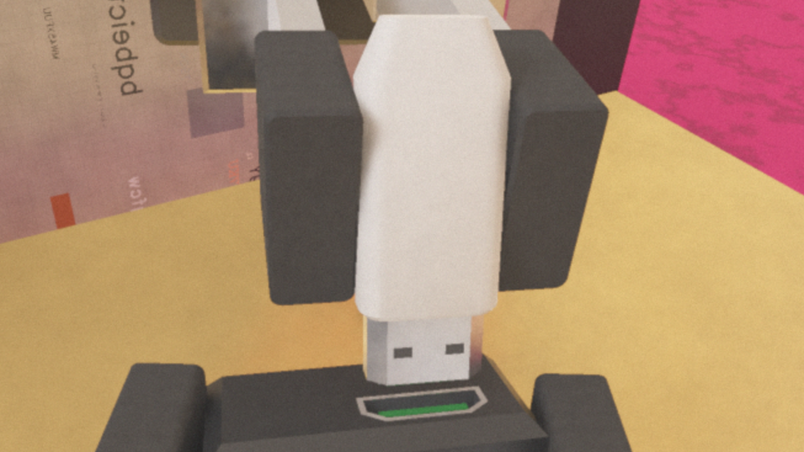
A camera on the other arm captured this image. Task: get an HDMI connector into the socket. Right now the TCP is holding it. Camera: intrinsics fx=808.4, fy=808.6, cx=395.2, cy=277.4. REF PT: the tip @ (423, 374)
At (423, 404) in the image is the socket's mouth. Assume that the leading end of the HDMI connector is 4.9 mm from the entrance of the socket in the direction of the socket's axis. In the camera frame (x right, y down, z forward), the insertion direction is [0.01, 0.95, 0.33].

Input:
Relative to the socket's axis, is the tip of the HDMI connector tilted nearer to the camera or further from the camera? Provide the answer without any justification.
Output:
Further

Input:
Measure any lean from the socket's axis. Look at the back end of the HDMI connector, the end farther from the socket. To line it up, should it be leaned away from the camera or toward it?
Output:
Away

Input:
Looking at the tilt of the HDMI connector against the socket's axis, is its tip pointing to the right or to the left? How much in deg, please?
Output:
Left, 1.1 deg

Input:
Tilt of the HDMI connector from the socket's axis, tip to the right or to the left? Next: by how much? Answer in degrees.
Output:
Left, 1.1 deg

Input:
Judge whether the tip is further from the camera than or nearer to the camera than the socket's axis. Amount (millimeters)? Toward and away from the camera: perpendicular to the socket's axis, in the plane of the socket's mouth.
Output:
Nearer, 1.7 mm

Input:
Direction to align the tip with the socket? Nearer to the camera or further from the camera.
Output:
Further

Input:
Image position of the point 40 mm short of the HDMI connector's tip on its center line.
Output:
(433, 26)

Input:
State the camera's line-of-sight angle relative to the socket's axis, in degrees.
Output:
62.0 deg

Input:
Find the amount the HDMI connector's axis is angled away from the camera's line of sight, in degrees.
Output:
62.3 deg

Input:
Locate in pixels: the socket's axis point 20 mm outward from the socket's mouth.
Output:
(424, 250)

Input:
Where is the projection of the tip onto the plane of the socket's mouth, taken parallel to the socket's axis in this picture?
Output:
(423, 411)

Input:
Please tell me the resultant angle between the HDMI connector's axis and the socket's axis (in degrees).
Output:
2.1 deg
